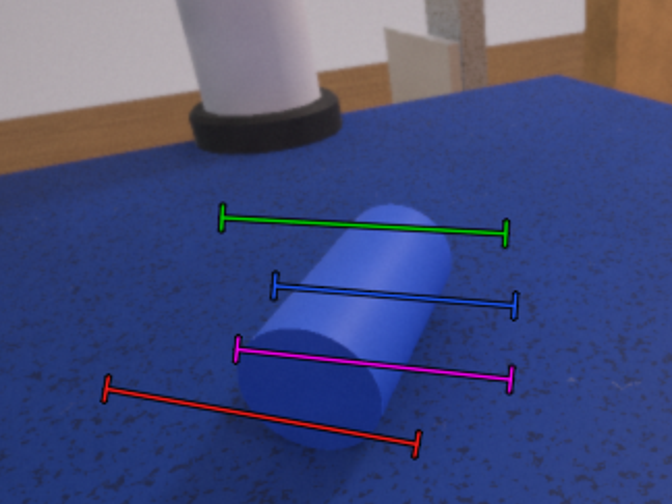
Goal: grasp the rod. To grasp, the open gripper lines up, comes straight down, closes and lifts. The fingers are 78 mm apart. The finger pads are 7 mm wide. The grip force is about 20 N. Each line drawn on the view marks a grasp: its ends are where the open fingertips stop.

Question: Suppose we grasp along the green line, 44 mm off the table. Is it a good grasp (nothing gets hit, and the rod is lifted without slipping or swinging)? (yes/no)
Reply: no
